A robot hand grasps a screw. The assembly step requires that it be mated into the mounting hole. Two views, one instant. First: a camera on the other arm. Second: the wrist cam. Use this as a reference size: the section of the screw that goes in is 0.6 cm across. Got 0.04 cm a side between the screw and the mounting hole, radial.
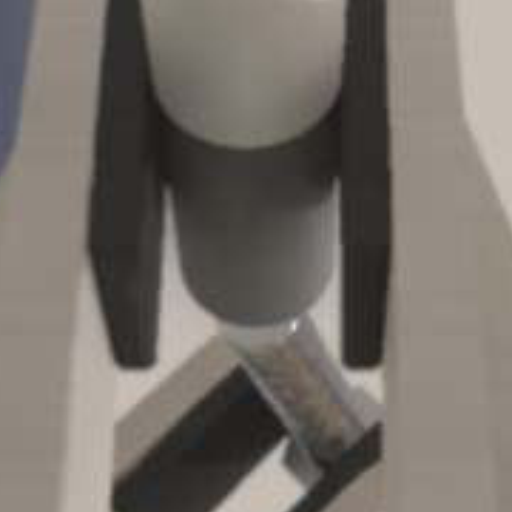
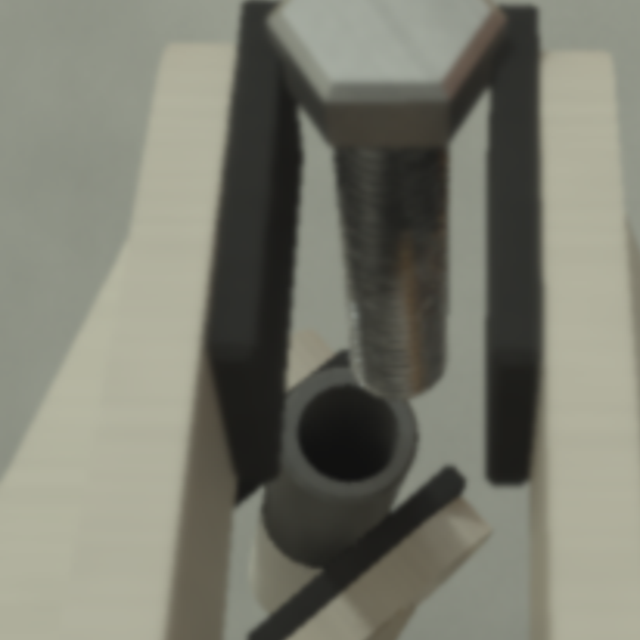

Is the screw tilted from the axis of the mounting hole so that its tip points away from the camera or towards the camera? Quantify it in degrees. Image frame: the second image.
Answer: 8° towards
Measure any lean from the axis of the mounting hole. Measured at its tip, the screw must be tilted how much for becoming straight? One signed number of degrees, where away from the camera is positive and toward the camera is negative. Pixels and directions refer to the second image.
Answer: +8°
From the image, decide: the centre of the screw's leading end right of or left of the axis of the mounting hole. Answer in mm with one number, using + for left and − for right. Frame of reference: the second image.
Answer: -1.4
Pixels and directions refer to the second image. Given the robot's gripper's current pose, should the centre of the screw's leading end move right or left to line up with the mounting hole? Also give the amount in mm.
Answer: 1.4 mm left
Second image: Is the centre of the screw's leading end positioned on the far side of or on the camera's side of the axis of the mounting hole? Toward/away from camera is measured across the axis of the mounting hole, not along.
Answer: Far side
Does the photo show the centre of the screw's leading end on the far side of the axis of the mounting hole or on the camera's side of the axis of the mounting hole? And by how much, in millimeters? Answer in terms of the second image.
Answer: 1.8 mm to the far side
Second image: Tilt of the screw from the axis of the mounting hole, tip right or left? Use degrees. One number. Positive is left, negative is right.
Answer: -11
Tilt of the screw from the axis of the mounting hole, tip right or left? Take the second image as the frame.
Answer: Right
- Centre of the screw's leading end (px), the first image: (256, 310)
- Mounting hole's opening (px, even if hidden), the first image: (257, 260)
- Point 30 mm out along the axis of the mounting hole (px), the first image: (265, 438)
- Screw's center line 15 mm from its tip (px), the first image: (306, 388)
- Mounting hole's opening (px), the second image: (348, 433)
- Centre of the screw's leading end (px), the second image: (399, 359)
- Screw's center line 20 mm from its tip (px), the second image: (392, 166)
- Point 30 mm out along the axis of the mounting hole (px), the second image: (403, 269)
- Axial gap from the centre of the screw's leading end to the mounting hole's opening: 11.9 mm
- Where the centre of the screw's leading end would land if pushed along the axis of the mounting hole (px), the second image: (377, 415)
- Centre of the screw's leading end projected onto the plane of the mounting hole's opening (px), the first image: (252, 227)
